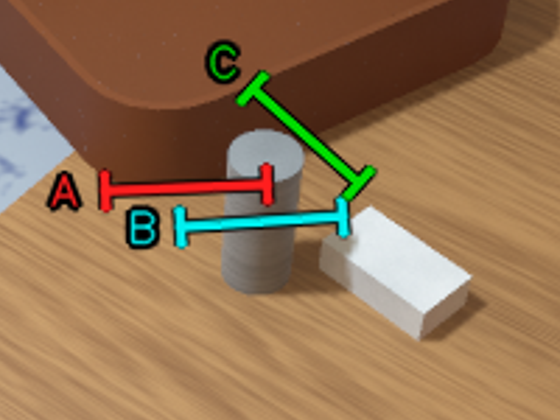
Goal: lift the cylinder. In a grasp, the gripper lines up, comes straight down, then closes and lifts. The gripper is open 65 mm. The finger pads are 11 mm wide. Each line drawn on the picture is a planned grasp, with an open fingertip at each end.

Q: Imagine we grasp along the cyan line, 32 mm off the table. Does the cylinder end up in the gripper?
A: Yes.
